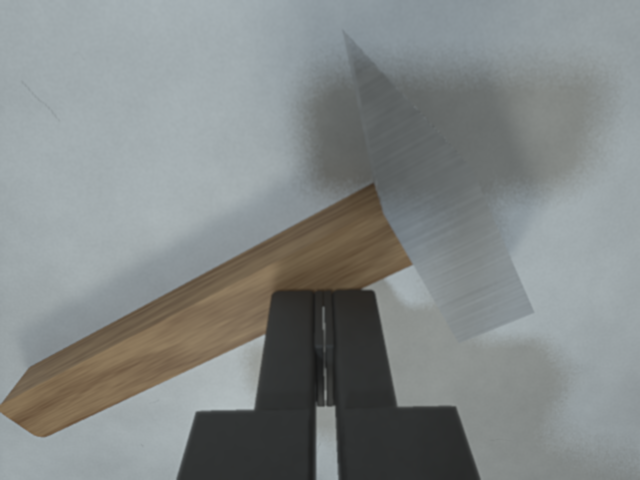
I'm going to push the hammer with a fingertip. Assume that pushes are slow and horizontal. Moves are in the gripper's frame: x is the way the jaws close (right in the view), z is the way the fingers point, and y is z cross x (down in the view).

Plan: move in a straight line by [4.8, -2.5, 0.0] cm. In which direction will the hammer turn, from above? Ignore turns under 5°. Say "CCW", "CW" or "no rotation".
CCW

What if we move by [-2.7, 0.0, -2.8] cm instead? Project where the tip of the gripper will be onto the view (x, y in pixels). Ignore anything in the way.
[217, 396]

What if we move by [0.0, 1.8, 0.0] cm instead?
[324, 361]

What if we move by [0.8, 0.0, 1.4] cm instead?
[346, 291]
